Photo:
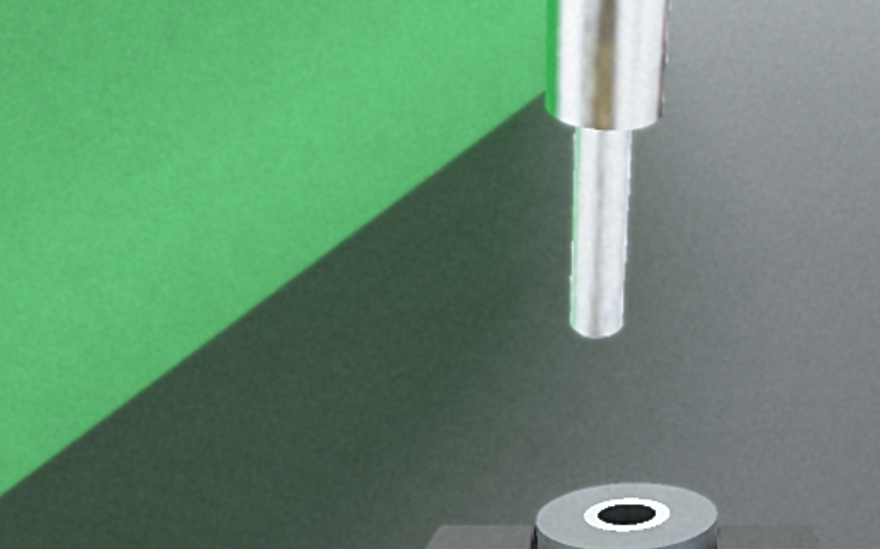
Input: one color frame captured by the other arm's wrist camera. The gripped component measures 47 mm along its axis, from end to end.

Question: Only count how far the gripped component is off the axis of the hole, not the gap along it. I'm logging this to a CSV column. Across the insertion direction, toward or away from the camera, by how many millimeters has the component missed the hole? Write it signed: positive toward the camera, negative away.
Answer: -10
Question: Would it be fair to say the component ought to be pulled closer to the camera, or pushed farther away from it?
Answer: pulled
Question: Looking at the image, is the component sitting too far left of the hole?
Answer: Yes
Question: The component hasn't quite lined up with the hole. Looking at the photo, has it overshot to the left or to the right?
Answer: It has overshot to the left.
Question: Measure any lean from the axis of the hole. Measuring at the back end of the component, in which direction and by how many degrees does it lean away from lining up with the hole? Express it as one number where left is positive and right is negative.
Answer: -4°
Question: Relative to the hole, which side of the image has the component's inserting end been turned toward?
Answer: Left
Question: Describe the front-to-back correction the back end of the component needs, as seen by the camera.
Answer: Leaning away from the camera
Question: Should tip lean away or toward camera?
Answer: toward
